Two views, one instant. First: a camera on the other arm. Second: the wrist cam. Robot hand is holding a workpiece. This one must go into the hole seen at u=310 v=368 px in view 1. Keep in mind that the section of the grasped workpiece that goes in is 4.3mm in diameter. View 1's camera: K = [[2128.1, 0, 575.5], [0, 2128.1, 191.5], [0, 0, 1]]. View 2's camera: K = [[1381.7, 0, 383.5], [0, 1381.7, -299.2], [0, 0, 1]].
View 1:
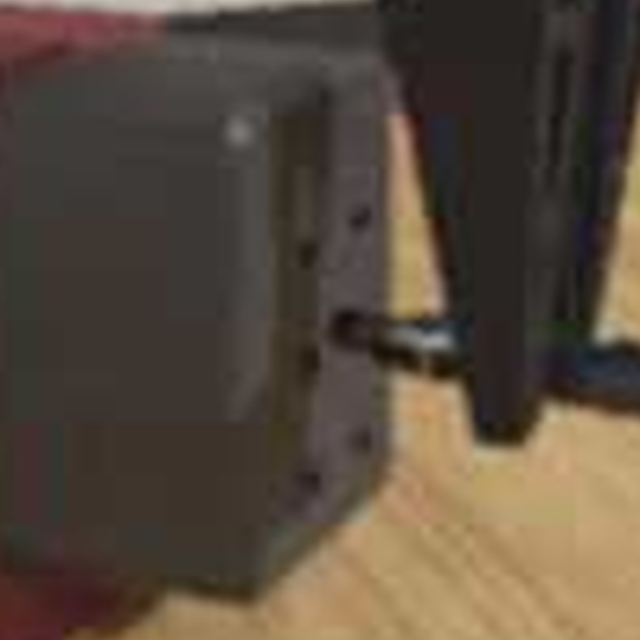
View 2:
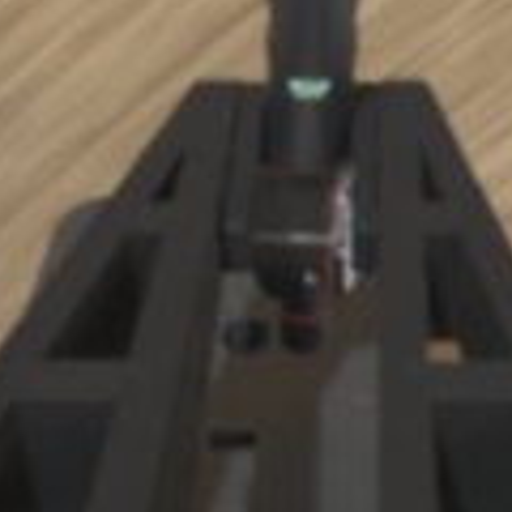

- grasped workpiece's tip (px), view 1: [337, 326]
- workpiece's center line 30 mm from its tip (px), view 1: [617, 376]
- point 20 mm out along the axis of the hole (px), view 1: [489, 392]
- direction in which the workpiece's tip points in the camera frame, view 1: [-0.93, -0.14, 0.34]
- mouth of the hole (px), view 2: [245, 333]
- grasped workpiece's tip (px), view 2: [301, 338]
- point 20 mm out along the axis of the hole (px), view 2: [239, 159]
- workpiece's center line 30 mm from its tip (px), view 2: [311, 46]
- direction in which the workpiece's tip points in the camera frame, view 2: [-0.04, 0.96, 0.27]
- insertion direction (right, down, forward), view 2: [0.00, 0.95, 0.30]
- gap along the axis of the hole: 6 mm
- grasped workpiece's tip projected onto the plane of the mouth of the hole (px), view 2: [302, 389]
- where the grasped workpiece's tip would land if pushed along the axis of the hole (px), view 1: [284, 320]
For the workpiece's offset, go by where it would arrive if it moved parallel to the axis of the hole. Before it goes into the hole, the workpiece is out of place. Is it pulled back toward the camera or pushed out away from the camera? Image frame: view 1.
Pulled back
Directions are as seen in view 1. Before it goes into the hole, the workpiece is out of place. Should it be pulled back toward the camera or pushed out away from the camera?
Pushed out
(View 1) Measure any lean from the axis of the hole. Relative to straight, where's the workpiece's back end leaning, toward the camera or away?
It's leaning toward the camera.
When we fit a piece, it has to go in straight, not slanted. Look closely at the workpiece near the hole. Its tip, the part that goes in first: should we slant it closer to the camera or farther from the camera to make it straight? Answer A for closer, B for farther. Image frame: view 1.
A
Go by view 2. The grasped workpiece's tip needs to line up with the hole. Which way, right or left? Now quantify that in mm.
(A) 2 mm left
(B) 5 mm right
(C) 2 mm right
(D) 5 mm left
D
